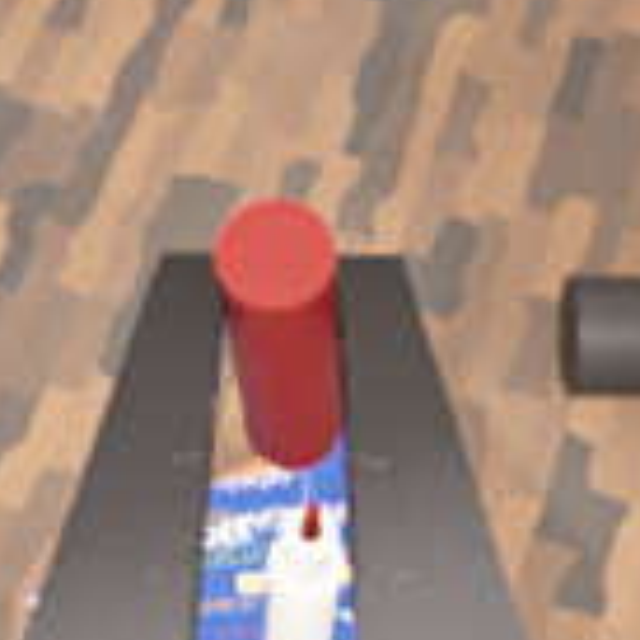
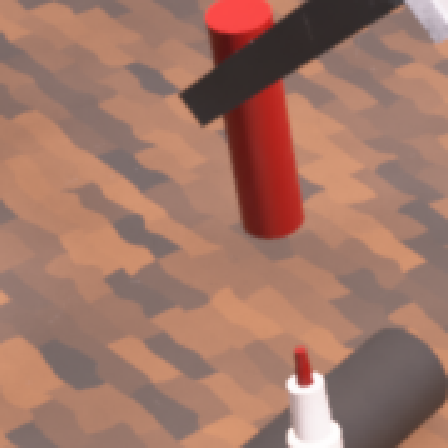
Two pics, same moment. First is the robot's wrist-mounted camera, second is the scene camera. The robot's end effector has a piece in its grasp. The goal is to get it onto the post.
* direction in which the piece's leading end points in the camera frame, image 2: [0.01, 0.78, 0.62]
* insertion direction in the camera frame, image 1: [-0.03, 0.58, 0.81]
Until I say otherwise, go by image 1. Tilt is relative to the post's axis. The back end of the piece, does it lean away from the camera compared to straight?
No
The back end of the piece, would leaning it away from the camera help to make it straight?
Yes
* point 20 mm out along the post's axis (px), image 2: [287, 267]
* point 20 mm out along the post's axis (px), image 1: [320, 453]
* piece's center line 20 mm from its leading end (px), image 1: [287, 362]
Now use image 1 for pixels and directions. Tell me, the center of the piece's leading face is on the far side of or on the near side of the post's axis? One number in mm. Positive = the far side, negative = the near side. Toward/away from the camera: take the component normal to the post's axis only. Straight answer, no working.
-2.3
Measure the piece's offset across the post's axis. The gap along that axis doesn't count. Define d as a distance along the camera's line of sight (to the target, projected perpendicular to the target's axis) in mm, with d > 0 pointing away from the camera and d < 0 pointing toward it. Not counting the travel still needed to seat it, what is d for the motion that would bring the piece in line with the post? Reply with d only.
2.3
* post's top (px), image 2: [300, 349]
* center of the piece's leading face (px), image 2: [273, 221]
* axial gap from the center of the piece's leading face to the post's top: 33.7 mm
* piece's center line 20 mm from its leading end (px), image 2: [259, 139]
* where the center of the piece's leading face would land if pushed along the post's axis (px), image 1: [284, 522]
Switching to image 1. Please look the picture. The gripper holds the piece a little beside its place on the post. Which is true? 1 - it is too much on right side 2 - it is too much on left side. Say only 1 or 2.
2
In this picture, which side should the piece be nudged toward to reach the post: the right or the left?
It should be nudged toward the right.
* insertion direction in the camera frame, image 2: [0.02, 0.84, 0.55]
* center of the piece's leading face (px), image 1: [293, 424]
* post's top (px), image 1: [313, 510]
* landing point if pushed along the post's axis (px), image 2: [295, 362]
